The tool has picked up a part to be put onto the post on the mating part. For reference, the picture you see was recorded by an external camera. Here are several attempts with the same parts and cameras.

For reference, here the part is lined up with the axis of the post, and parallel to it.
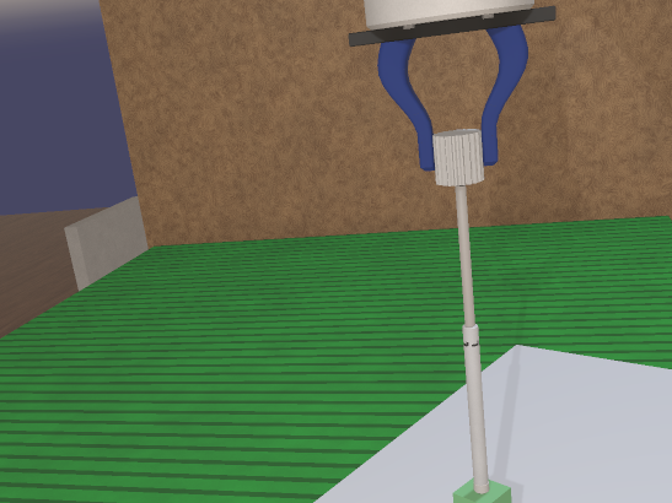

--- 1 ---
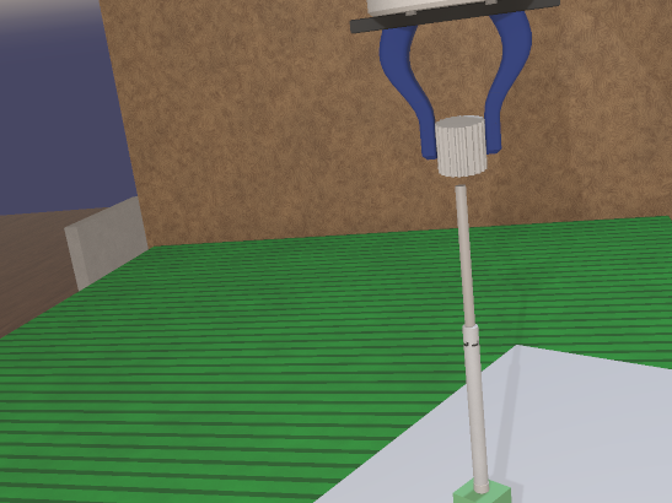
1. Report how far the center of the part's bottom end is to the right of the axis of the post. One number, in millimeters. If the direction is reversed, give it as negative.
1.6
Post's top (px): (460, 185)

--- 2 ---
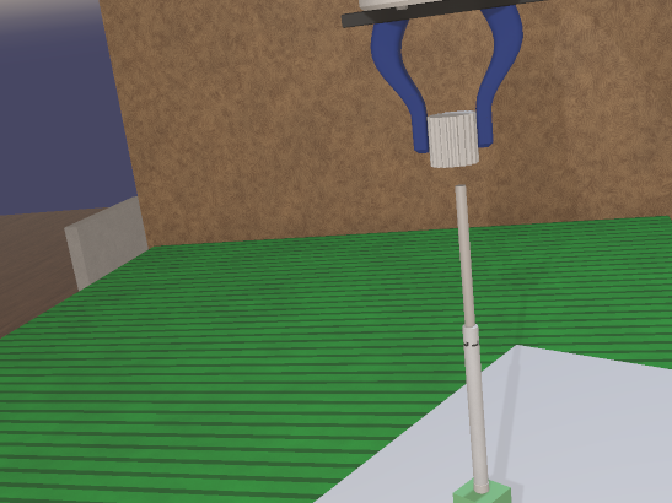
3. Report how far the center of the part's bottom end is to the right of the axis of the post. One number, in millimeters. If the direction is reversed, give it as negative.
-1.9
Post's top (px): (460, 185)

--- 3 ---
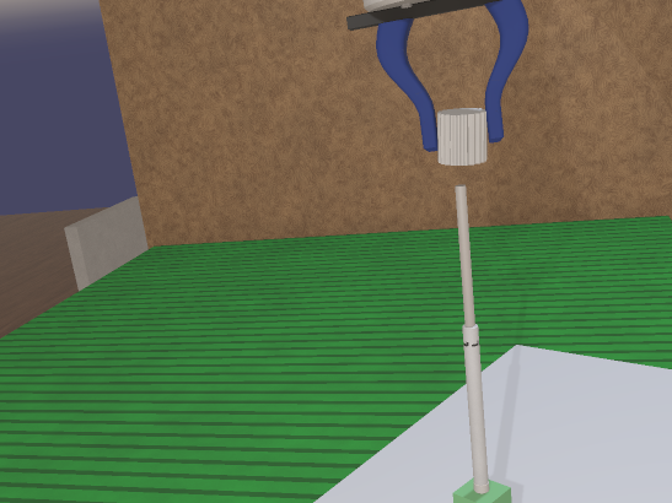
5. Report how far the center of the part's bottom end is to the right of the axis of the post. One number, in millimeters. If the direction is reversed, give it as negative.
1.7
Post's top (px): (460, 185)

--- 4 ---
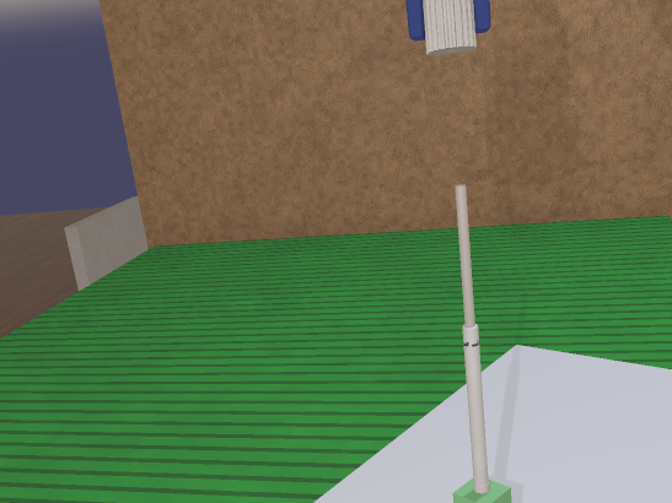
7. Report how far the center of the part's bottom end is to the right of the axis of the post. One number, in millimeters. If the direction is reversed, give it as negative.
0.3
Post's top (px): (460, 185)

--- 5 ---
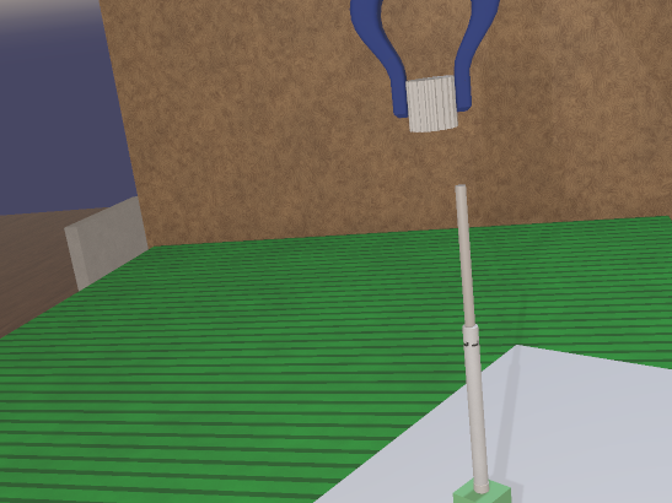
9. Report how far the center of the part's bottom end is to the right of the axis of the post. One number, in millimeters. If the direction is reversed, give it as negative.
-10.3
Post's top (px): (460, 185)

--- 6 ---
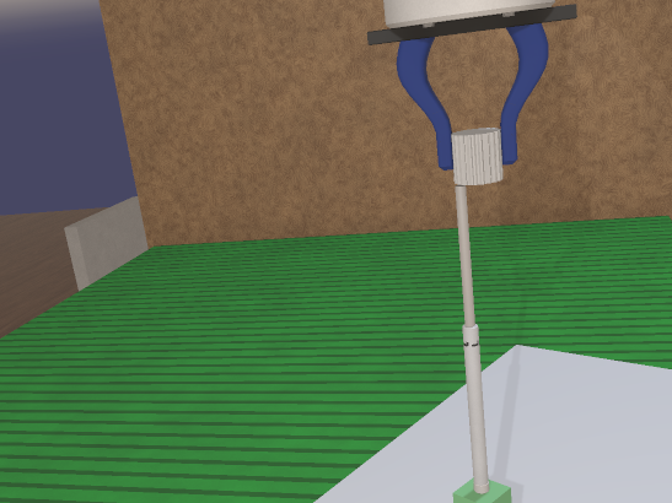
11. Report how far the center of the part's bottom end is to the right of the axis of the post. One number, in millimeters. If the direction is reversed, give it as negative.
8.6
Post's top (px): (460, 185)

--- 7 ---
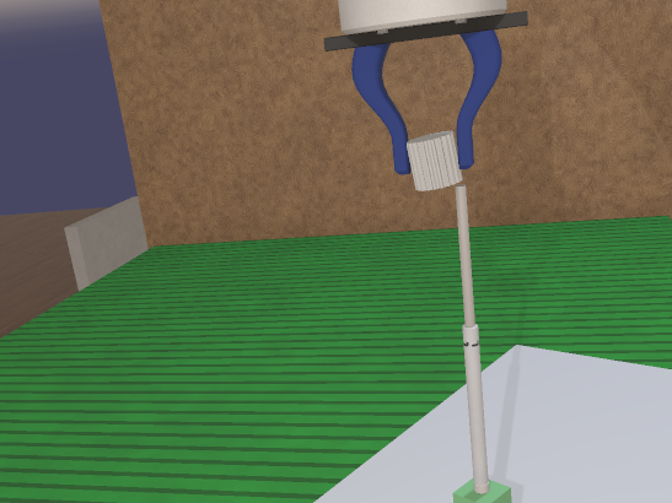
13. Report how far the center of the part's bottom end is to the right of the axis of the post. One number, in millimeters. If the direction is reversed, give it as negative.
-9.9
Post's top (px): (460, 185)
